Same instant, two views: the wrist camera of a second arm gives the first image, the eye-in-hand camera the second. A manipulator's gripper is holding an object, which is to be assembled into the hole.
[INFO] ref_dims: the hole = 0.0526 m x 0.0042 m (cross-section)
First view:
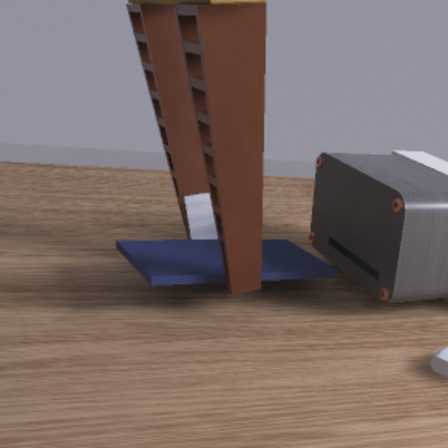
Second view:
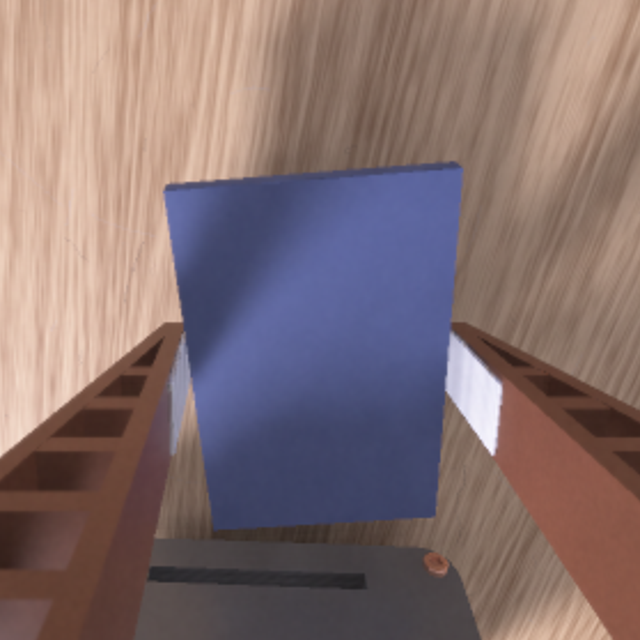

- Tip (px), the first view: (310, 257)
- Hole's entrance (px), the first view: (352, 257)
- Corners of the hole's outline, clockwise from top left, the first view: (329, 235), (379, 272), (377, 281), (328, 243)
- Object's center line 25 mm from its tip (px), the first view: (263, 258)
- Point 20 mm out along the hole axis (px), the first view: (314, 259)
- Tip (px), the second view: (323, 517)
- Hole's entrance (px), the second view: (256, 577)
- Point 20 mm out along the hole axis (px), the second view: (256, 515)
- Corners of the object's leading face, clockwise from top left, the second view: (214, 517), (430, 504), (435, 517), (213, 530)
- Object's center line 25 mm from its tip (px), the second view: (320, 437)
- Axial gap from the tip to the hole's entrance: 14 mm
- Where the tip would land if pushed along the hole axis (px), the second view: (320, 561)
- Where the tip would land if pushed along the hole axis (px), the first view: (336, 255)
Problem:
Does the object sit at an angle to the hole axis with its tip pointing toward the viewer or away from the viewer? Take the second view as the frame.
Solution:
Away
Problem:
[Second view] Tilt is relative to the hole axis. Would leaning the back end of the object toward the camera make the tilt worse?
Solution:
Yes
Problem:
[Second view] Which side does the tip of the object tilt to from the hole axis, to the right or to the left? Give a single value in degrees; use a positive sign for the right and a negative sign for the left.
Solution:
4
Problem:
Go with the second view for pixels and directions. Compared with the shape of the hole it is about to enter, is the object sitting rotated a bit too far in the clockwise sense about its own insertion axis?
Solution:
No
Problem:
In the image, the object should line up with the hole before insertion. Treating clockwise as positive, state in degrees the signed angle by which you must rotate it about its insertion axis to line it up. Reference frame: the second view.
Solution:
+3°
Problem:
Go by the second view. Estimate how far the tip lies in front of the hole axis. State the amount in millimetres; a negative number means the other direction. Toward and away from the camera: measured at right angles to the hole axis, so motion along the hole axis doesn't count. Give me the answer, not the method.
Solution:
-6
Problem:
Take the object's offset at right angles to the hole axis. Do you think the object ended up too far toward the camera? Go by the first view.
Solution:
No
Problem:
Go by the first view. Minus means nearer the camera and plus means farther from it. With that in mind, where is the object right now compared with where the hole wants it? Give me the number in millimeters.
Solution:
+16 mm
